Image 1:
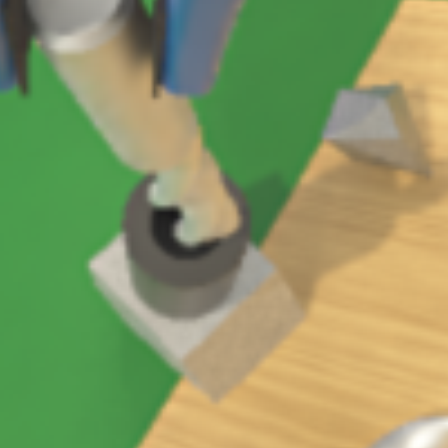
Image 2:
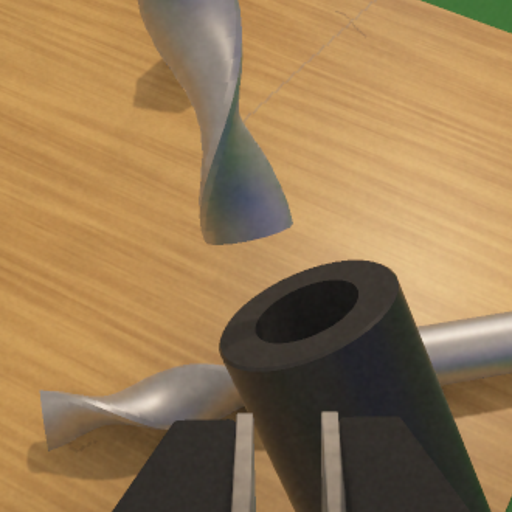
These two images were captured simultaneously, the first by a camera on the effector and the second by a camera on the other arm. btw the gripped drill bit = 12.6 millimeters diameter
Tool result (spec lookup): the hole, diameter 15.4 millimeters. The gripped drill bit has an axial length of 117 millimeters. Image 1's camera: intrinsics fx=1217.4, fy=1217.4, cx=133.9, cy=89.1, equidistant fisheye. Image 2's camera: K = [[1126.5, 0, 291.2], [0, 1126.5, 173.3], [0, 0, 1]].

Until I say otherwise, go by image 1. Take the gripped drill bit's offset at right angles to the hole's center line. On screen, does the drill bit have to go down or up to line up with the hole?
Up
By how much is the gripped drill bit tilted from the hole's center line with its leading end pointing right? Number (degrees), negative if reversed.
9
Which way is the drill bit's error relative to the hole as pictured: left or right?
Right
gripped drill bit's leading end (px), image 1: (208, 224)
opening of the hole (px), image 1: (187, 223)
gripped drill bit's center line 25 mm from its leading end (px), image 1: (191, 195)
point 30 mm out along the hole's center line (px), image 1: (190, 189)
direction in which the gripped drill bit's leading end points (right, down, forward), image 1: [0.18, 0.31, 0.93]
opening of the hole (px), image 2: (306, 310)
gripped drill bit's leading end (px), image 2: (248, 232)
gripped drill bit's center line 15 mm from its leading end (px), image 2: (222, 133)
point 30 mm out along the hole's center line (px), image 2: (222, 119)
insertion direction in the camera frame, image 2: [0.37, 0.87, 0.33]
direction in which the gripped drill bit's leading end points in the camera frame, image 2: [0.22, 0.91, 0.36]
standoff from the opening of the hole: 12.6 mm
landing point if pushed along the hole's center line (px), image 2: (282, 308)
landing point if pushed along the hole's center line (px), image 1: (206, 237)
